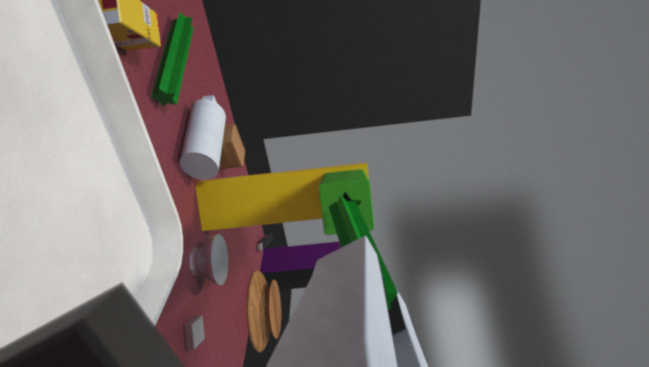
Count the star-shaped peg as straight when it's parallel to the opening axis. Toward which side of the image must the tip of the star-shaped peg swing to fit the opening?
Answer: Right

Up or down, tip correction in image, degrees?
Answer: Down 15.2°

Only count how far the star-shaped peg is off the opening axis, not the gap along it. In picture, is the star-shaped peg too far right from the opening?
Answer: No

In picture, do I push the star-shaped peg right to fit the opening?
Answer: Yes

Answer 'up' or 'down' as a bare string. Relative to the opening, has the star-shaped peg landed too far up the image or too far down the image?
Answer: up
